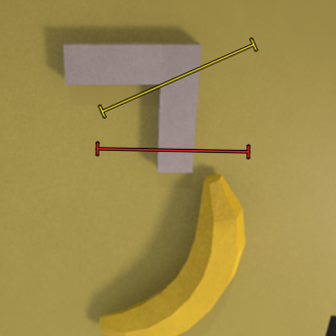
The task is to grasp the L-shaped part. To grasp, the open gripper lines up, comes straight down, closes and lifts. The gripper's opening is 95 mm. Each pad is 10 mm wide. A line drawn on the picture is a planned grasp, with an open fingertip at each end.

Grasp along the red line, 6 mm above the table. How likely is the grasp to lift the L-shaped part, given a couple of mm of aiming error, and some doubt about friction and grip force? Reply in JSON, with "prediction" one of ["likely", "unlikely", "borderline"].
{"prediction": "likely"}
